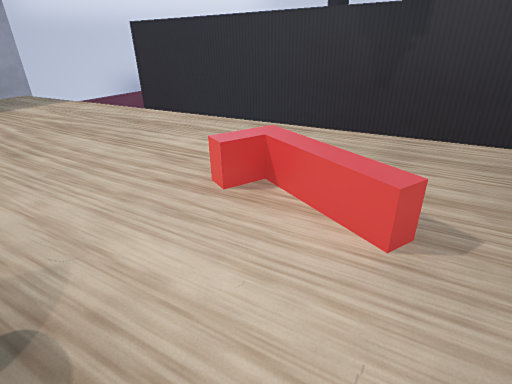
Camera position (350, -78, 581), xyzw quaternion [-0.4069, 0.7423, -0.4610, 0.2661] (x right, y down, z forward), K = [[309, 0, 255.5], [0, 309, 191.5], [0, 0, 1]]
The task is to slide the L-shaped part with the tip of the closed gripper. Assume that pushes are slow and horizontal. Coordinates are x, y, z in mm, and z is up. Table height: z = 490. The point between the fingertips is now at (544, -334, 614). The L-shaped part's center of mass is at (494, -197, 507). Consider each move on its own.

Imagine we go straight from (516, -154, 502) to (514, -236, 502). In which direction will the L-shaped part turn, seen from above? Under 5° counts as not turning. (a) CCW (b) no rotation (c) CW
c

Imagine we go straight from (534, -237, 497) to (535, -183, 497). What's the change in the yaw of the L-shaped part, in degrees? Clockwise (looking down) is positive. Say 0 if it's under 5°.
-32

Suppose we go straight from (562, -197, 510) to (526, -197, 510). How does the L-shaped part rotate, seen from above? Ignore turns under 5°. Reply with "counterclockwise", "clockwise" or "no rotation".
no rotation

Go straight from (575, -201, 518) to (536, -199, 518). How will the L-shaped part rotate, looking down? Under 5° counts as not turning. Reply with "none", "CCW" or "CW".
none
